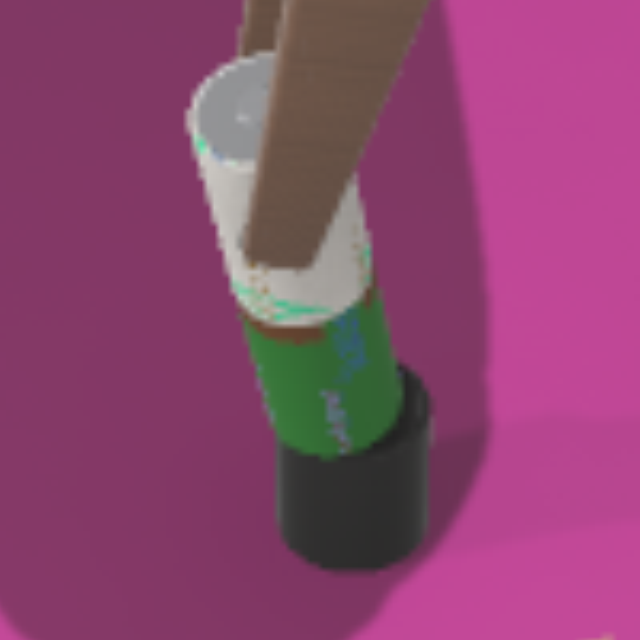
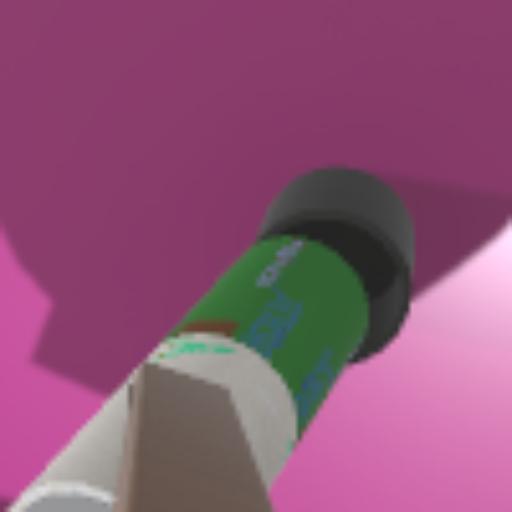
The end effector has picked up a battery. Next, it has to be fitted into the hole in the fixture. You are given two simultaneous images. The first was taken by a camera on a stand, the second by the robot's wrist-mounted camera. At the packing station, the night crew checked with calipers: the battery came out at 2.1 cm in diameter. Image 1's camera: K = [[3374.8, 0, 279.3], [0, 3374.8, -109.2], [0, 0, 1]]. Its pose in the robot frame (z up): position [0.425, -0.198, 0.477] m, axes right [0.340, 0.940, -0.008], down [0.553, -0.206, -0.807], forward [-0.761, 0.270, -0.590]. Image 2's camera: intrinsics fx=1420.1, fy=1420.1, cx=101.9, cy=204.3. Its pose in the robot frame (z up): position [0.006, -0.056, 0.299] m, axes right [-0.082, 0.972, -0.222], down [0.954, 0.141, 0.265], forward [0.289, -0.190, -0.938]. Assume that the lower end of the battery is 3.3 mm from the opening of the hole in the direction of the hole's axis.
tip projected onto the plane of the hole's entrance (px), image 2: (299, 296)
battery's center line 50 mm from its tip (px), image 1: (284, 198)

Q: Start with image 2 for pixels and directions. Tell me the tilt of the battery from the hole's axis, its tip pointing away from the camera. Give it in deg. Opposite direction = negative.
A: -8

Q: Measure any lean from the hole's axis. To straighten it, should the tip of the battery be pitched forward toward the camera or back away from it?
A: The tip should be pitched back away from the camera.
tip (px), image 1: (334, 400)

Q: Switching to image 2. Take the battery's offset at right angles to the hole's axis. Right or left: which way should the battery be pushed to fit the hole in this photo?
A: It should be pushed to the right.

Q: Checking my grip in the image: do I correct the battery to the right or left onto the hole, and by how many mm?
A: Right, 3 mm
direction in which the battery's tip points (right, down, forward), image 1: [0.16, 0.69, 0.71]
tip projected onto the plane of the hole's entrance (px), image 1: (334, 415)
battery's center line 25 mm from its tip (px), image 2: (238, 381)
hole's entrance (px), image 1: (353, 403)
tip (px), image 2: (296, 304)

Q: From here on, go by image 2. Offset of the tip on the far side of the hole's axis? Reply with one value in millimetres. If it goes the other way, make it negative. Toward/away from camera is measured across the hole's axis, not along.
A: 2

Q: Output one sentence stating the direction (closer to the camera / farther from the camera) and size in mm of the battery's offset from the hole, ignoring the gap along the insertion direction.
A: The battery is 2 mm farther from the camera.
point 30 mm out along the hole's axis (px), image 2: (307, 368)
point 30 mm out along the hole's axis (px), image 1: (354, 259)
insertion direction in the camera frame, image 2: [0.22, -0.26, 0.94]
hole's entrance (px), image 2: (325, 290)

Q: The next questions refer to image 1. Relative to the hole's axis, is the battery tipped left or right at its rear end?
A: left

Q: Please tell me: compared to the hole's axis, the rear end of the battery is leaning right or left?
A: left
